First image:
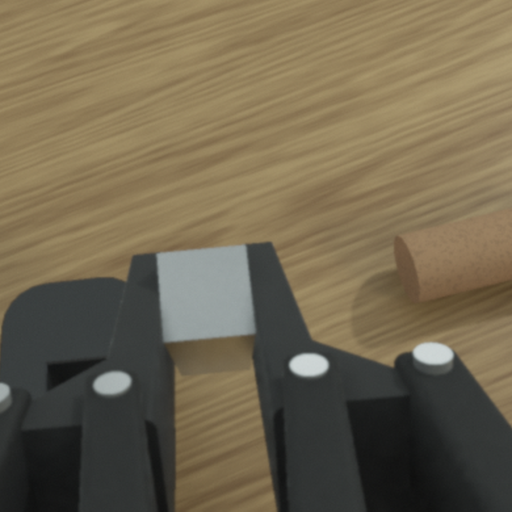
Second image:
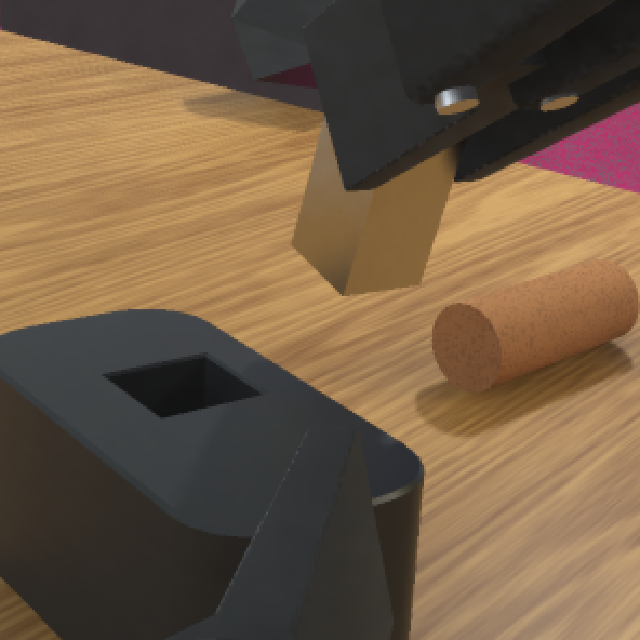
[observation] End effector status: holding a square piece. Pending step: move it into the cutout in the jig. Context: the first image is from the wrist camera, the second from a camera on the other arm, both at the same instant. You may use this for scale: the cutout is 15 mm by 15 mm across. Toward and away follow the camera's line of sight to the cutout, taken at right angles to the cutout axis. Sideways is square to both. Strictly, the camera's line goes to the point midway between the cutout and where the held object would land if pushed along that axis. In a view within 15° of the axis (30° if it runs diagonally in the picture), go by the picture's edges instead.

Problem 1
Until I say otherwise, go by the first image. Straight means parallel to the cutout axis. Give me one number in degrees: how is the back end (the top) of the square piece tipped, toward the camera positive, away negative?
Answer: +14.6°
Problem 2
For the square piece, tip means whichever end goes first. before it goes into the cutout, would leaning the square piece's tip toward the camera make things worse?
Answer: no
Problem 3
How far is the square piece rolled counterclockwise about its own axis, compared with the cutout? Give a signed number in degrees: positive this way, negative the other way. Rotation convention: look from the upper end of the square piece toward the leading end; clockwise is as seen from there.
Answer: 0.0
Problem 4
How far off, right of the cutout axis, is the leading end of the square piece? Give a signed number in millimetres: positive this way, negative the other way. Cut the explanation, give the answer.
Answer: +30.2
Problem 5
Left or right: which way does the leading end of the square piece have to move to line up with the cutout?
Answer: left
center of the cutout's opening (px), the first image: [79, 392]
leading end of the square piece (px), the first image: [212, 338]
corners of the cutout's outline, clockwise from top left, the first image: [46, 363], [113, 356], [113, 423], [44, 430]
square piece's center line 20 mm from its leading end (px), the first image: [209, 321]
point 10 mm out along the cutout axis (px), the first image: [68, 376]
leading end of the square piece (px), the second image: [355, 265]
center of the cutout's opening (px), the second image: [185, 383]
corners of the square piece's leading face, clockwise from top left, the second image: [290, 244], [367, 236], [419, 285], [343, 296]
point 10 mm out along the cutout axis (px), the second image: [186, 314]
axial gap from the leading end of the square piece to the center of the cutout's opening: 10.8 mm
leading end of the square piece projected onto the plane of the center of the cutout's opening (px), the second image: [351, 332]
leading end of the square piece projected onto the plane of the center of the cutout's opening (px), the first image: [217, 358]
